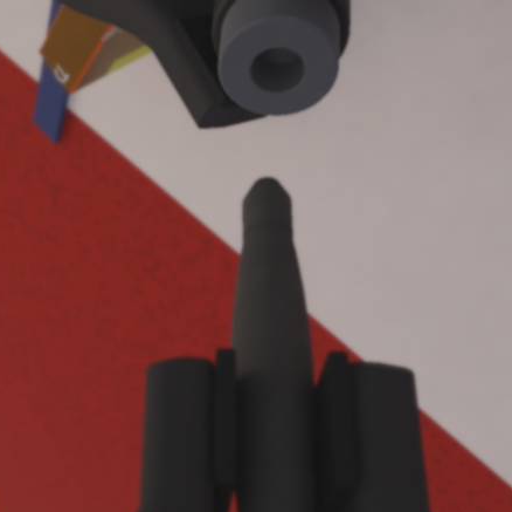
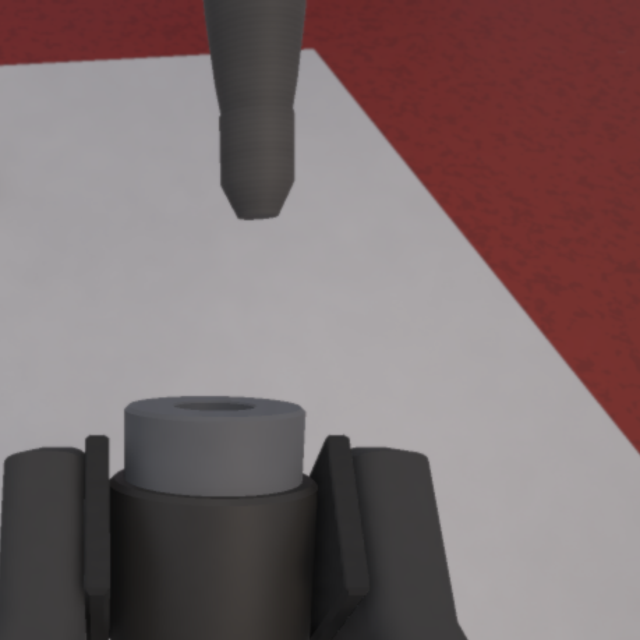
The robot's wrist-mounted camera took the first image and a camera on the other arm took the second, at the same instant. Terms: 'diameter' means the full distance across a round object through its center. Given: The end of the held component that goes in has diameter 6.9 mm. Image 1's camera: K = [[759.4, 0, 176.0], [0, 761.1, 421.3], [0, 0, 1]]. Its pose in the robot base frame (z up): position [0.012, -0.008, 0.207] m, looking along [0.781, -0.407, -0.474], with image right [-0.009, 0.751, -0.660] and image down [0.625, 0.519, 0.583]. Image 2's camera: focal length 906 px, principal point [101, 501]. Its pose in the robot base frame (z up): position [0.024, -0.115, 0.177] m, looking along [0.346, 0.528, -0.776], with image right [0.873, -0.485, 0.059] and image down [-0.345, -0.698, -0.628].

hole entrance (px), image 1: [277, 71]
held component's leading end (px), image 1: [266, 186]
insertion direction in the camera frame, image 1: [0.10, -0.91, 0.40]
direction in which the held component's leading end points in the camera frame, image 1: [0.03, -0.91, 0.42]
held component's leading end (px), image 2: [258, 217]
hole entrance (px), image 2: [214, 405]
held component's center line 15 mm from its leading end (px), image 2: [255, 45]
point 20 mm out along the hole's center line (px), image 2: [220, 187]
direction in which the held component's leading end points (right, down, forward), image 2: [0.04, 0.98, 0.17]
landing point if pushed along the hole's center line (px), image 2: [251, 403]
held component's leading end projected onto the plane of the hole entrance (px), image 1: [272, 93]
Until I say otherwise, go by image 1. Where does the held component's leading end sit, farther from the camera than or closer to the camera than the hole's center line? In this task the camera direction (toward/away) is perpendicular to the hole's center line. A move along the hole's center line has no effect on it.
farther
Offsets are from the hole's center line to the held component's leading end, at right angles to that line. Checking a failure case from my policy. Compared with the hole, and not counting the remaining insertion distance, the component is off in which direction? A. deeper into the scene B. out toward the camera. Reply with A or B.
A
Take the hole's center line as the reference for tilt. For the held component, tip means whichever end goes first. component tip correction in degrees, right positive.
4
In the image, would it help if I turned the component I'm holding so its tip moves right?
Yes
